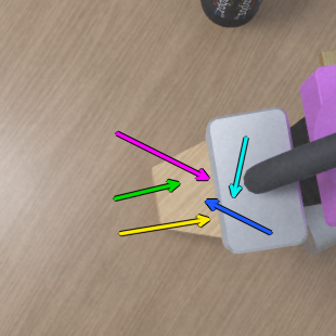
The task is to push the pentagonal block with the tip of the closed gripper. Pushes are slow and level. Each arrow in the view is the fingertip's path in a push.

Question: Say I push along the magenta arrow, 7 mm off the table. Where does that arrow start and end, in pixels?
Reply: From (117, 133) to (207, 178)

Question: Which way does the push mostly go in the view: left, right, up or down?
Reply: right

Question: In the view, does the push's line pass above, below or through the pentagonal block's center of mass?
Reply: Above it

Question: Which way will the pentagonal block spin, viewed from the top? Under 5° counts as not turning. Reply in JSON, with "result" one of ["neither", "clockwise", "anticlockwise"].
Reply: {"result": "clockwise"}
